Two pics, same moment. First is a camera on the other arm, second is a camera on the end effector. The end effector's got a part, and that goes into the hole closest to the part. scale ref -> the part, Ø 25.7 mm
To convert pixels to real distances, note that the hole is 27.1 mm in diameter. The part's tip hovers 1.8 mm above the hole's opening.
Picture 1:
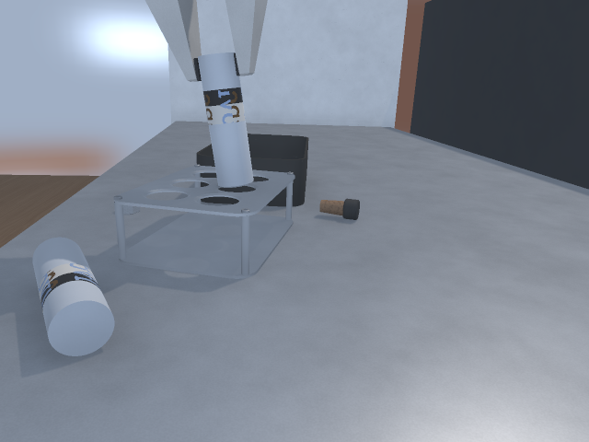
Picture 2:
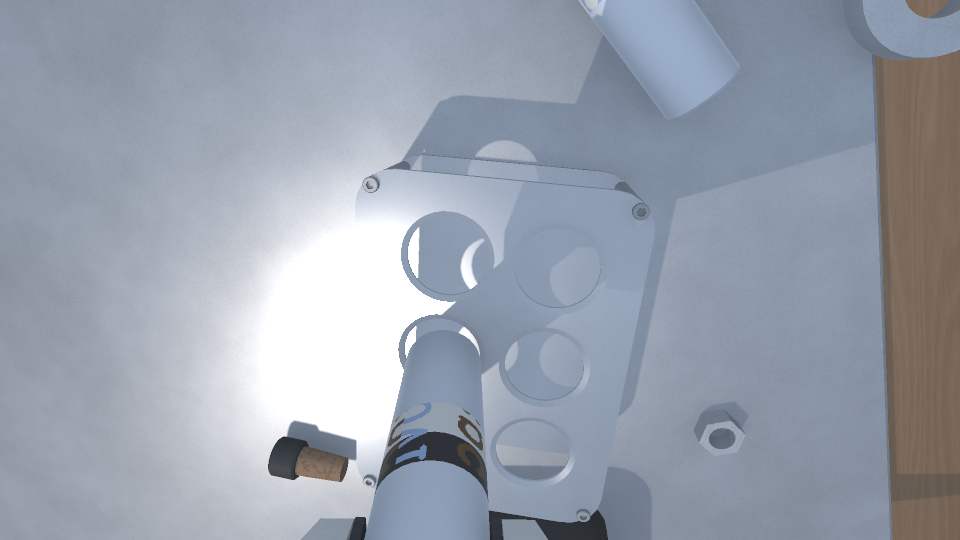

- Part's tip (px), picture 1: (236, 183)
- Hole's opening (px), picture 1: (237, 187)
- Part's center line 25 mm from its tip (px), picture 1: (231, 149)
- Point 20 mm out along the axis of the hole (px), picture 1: (237, 159)
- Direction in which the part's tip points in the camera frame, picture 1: [0.11, 0.95, 0.29]
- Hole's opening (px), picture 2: (441, 354)
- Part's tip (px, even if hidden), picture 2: (443, 362)
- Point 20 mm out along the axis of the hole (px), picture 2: (429, 385)
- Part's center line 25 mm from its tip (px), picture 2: (440, 403)
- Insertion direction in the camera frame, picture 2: [0.13, -0.32, 0.94]
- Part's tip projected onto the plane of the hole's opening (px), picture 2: (444, 359)
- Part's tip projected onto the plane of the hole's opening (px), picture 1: (236, 186)
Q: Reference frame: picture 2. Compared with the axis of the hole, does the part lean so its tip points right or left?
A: Left
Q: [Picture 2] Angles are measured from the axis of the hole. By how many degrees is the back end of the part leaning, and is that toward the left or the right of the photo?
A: 8°, toward the right.
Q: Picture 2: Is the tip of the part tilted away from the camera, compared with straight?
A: Yes
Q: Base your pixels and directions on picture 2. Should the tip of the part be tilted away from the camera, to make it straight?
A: No
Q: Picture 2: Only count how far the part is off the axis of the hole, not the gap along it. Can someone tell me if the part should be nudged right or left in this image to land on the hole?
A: It should be nudged left.
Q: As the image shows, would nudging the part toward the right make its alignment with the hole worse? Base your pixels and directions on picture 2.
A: Yes
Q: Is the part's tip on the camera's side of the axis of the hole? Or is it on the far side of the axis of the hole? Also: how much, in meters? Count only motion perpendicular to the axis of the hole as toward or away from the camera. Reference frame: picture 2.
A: 0.0013 m to the far side
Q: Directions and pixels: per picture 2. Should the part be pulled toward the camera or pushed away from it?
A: pulled
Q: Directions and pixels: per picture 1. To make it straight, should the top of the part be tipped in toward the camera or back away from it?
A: It should be tipped 2 degrees in toward the camera.
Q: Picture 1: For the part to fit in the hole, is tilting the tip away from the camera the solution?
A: Yes
